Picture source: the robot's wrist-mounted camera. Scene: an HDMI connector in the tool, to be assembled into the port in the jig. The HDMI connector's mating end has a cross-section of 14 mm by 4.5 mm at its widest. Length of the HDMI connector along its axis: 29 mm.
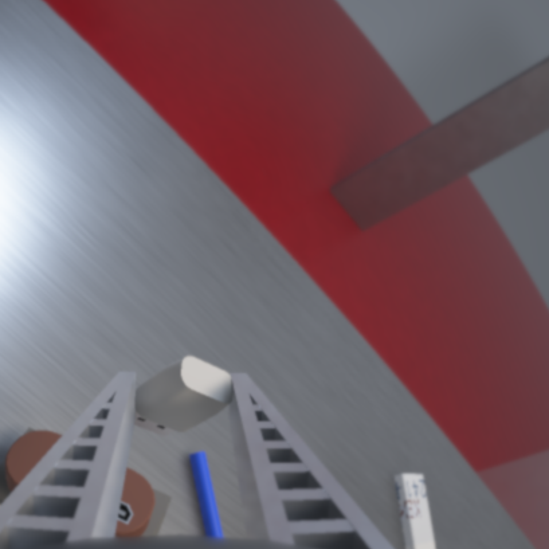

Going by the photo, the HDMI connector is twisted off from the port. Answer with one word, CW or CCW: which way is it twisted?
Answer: CCW
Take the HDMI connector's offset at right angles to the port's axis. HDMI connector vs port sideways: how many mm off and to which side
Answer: 4.6 mm, right
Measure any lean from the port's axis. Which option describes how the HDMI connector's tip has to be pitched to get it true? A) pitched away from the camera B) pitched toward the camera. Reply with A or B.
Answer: B
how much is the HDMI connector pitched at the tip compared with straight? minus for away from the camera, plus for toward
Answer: -7°
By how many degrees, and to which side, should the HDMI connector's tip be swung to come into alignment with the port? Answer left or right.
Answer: 26 degrees, right
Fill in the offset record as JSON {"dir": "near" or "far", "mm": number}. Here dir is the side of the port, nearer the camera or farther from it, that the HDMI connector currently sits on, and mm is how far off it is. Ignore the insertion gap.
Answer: {"dir": "far", "mm": 8.0}
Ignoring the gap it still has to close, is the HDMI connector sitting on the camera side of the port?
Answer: No
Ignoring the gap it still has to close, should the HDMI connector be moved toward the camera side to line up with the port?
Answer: Yes
